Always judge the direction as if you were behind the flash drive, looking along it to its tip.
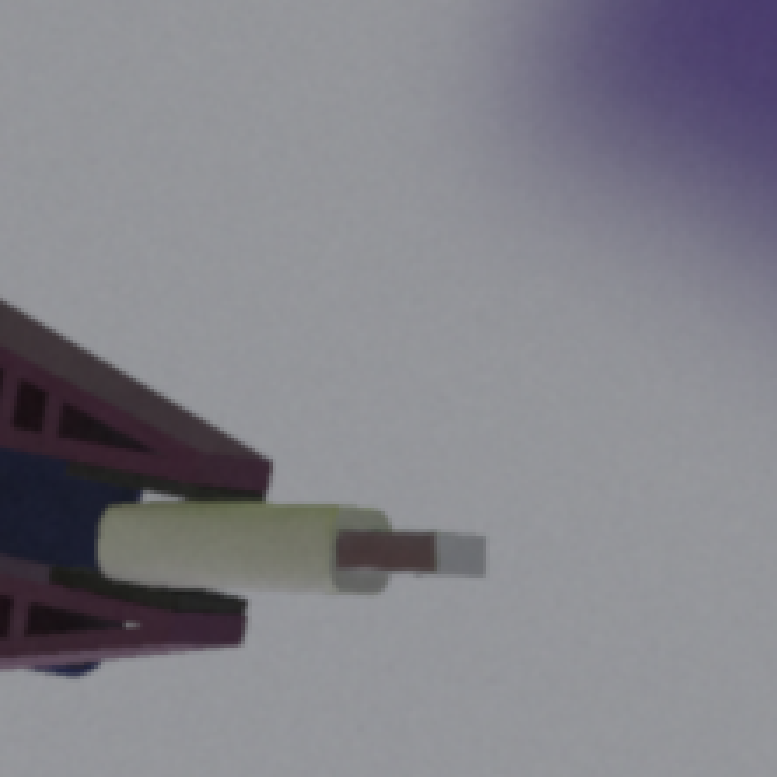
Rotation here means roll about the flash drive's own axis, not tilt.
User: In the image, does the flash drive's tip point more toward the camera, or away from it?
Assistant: toward
